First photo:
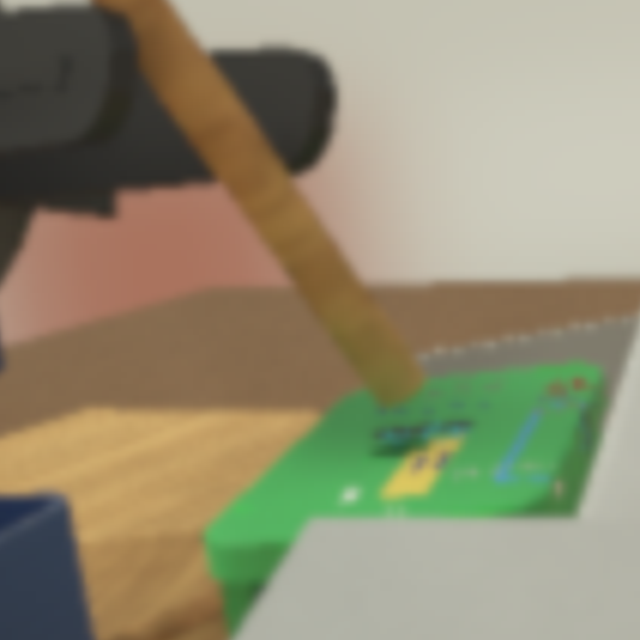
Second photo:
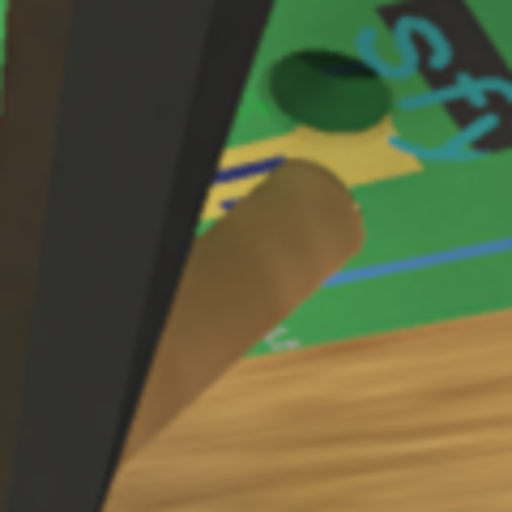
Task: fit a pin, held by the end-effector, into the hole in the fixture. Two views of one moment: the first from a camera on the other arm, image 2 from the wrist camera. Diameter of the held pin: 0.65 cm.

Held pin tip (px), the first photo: (403,390)
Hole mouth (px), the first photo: (402,448)
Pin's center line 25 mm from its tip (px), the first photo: (288,226)
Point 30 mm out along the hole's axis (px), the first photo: (363,195)
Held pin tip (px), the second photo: (325,202)
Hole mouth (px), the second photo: (328,99)
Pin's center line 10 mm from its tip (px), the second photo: (202,313)
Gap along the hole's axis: 7 mm
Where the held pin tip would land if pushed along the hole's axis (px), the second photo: (351,106)
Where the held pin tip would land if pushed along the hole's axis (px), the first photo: (411,445)
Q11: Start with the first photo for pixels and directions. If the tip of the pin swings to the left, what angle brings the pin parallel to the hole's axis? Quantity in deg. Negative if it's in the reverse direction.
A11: 22.5
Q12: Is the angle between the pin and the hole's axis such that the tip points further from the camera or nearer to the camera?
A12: Further
